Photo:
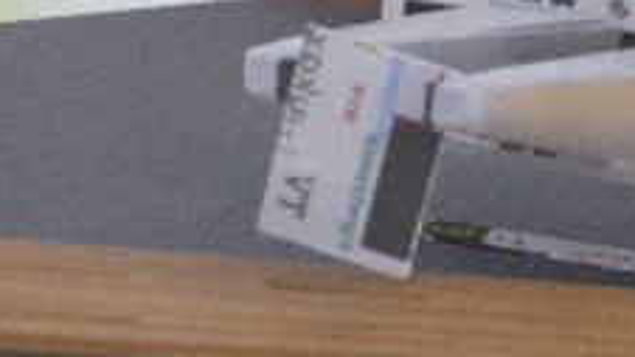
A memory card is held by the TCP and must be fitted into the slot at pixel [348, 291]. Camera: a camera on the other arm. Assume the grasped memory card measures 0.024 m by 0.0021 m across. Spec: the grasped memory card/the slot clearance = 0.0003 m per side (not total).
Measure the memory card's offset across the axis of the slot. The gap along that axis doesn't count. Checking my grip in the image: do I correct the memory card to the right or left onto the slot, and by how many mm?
Right, 3 mm
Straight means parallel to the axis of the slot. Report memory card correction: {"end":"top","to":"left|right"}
{"end":"top","to":"left"}
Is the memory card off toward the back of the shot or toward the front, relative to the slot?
Toward the front
